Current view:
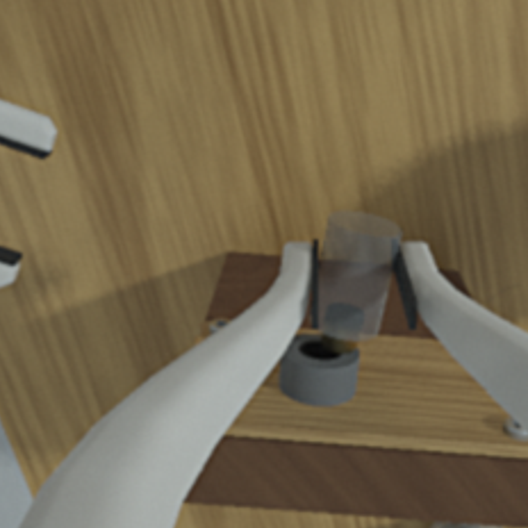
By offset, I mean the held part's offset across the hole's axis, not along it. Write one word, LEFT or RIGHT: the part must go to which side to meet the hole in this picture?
LEFT
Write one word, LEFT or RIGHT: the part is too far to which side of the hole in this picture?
RIGHT
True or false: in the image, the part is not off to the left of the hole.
True
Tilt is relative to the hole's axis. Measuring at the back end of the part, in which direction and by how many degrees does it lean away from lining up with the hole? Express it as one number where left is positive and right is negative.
-5.7°
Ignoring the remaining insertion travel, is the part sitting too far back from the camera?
Yes.
